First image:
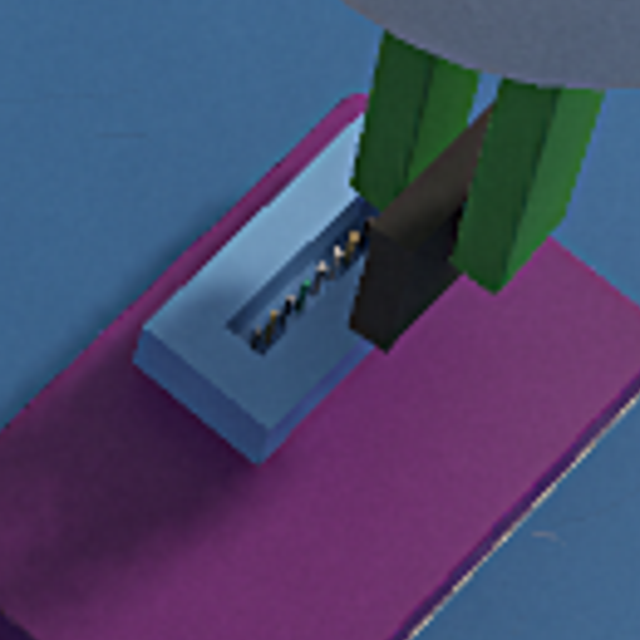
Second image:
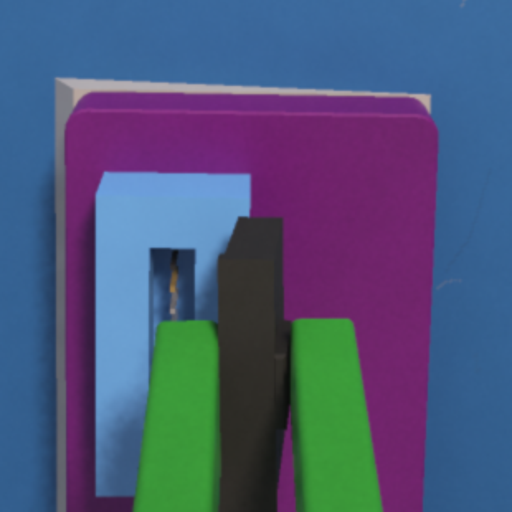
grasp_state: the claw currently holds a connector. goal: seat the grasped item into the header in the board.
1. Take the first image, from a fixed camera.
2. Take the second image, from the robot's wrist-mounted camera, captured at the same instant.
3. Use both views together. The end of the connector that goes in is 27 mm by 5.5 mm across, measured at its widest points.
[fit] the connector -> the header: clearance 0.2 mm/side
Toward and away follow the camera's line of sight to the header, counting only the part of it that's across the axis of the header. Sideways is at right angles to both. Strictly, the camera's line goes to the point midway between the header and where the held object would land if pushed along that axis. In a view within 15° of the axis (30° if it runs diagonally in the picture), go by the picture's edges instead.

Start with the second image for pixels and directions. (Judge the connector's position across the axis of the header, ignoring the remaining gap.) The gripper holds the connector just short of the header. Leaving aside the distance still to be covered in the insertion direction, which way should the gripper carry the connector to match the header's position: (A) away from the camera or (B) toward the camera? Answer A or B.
A

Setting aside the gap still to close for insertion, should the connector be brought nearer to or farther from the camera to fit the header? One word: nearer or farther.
farther

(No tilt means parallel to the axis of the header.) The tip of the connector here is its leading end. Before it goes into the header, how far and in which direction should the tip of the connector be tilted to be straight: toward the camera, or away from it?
5° toward the camera

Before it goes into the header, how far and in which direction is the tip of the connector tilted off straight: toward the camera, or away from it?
5° away from the camera

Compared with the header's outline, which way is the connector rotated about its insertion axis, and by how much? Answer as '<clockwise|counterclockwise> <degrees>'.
counterclockwise 2

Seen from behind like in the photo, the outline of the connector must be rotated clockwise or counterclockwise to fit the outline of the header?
clockwise

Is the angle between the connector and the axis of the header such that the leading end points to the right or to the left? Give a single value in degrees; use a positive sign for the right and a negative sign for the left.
+5
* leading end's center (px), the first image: (432, 273)
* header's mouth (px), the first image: (316, 268)
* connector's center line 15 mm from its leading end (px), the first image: (455, 194)
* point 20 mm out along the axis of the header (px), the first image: (345, 184)
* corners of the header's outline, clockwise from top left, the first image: (224, 325), (369, 182), (407, 212), (262, 357)
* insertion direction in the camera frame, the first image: [-0.09, 0.53, 0.84]
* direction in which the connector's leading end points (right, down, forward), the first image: [-0.09, 0.64, 0.76]
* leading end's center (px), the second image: (261, 324)
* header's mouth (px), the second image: (171, 349)
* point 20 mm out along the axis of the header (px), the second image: (159, 434)
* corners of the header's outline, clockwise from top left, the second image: (149, 247), (195, 248), (192, 449), (147, 448)
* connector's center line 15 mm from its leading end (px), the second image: (251, 372)
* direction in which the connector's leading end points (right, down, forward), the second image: [0.08, -0.04, 1.00]
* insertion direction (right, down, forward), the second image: [-0.01, -0.14, 0.99]
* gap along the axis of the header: 5.6 mm
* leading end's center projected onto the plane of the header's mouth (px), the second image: (261, 305)
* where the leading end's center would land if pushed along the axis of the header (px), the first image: (424, 295)

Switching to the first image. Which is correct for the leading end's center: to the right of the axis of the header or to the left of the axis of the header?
right

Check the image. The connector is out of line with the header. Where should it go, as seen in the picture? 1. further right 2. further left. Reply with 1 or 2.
2
